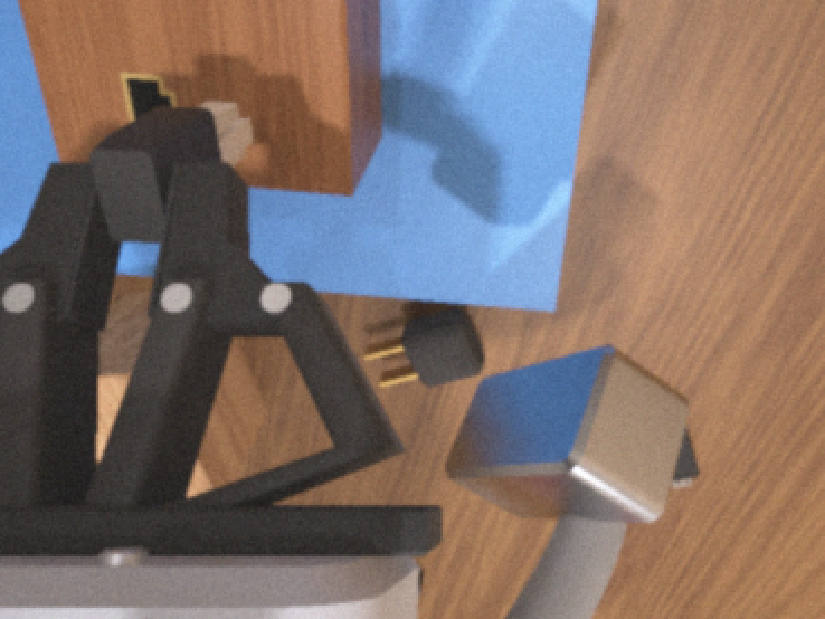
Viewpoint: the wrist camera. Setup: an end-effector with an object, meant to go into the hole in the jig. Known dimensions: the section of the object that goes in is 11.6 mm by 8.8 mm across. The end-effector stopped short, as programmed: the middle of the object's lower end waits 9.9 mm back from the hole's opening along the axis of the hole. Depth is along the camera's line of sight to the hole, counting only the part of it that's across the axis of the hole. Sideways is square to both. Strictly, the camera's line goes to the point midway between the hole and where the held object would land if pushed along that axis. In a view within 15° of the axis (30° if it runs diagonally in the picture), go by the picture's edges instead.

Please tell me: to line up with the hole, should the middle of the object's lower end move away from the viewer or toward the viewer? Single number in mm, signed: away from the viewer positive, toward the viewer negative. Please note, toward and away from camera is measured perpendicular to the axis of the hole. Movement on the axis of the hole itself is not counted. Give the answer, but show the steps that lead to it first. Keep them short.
Tip at (226, 128), hole at (146, 104)
Gap along the axis ≈ 9.9 mm
Pushed straight in, it lands at (243, 111)
Its miss has a component of 64.1 px toward the viewer
Scale that way ≈ 3.85 px/mm
Offset = 64.1 / 3.85 = 16.6 mm
=> +16.6

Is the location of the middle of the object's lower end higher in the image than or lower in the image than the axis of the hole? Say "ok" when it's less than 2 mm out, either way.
Lower

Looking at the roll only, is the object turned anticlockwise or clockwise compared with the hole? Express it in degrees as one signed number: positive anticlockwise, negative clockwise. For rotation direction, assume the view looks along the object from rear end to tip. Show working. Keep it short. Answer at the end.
Across its tip, its midline runs from (222, 101) to (231, 154)
Matched to the hole, that would run from (224, 102) to (229, 154)
So it's rolled about 4° anticlockwise
=> +4
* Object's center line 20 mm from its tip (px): (180, 161)
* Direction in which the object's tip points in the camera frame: [0.08, -0.44, 0.90]
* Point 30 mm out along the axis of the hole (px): (70, 160)
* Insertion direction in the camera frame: [0.04, -0.50, 0.87]
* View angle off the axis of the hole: 35°
